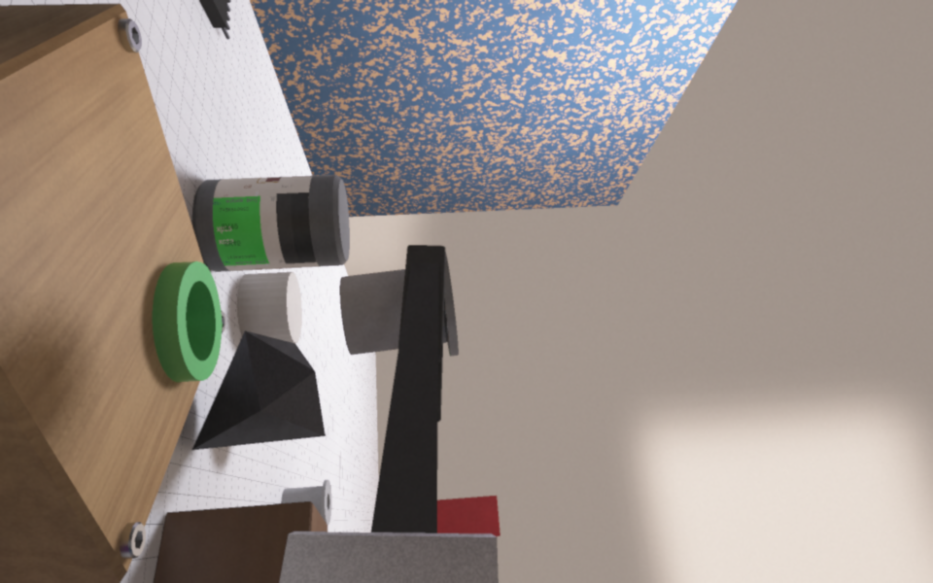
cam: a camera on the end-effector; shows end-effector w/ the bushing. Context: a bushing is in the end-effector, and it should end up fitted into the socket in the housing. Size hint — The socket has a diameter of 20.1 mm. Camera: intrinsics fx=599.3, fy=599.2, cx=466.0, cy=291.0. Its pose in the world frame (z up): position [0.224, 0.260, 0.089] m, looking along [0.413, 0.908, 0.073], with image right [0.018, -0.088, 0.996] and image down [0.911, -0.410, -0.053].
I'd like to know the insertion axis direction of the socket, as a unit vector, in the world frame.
[0.00, 0.00, -1.00]

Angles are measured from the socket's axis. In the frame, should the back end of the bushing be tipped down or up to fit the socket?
down

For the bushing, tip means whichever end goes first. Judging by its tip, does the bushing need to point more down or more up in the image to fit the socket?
up

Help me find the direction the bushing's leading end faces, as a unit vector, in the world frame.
[0.07, -0.03, -1.00]

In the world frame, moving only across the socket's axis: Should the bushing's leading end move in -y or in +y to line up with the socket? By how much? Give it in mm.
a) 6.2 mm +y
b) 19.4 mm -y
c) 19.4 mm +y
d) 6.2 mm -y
a

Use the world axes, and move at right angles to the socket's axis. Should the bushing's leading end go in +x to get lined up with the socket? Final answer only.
Yes

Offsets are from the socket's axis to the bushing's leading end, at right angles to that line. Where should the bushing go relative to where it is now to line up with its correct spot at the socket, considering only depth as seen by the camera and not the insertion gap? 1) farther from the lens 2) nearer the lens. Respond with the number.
1

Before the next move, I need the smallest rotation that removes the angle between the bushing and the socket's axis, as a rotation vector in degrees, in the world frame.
[2, 4, 0]

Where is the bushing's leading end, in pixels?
[346, 315]

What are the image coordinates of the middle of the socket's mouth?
[201, 320]

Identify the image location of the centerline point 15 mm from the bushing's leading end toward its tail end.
[408, 308]

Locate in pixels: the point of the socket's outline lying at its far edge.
[215, 320]

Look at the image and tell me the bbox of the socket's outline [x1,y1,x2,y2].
[185, 280, 215, 360]

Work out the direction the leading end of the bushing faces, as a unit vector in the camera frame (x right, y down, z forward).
[-0.99, 0.12, -0.07]

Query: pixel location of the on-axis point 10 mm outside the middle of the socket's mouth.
[242, 318]

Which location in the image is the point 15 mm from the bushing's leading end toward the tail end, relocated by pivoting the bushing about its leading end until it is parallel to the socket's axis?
[408, 312]

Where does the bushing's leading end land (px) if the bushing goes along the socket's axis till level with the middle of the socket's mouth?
[191, 324]
